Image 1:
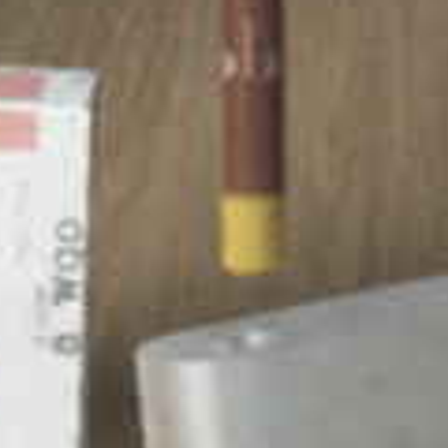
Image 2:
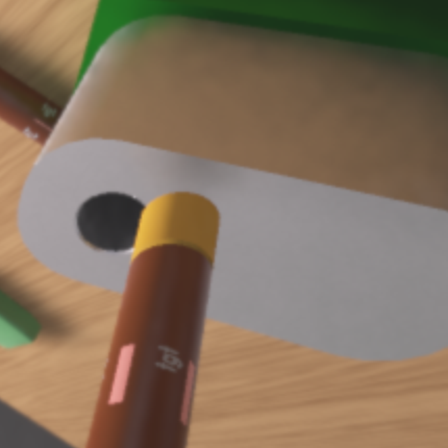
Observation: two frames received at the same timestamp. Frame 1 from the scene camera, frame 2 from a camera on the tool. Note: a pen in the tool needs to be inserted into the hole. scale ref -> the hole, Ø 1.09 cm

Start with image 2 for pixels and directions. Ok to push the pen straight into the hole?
No. Swing the pen's back end 4° left and 4° to the near side, pivoting on its leading end. Shift the pen 8.2 mm left and 9.2 mm to the far side. Then slide it straight in.
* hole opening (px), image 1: [241, 339]
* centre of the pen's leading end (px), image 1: [255, 269]
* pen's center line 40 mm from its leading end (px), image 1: [252, 7]
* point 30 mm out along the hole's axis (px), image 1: [220, 140]
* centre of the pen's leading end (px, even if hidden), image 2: [180, 215]
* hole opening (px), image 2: [113, 224]
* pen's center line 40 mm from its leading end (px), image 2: [137, 437]
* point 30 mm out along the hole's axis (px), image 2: [62, 345]
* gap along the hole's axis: 7.9 mm
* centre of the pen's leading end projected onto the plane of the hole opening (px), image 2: [190, 186]
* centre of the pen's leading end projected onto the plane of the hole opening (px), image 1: [260, 321]
